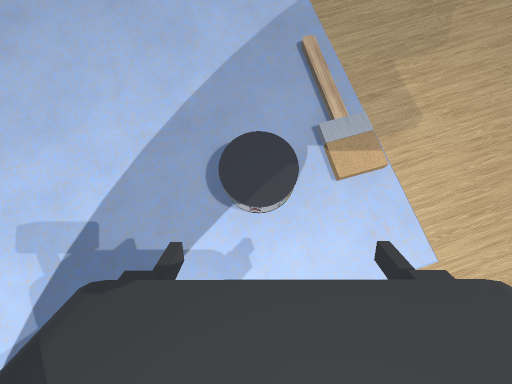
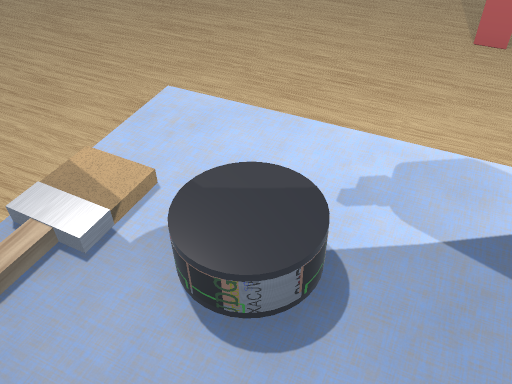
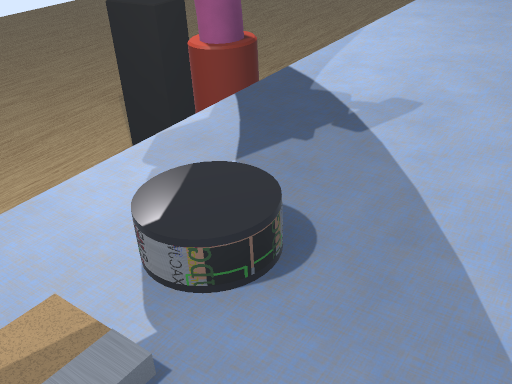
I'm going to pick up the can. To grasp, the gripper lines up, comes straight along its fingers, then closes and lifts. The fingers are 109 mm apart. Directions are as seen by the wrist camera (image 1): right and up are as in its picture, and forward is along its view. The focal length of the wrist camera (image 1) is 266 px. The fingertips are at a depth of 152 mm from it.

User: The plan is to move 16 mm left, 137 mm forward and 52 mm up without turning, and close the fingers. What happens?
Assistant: It's held firmly, and lifts cleanly.
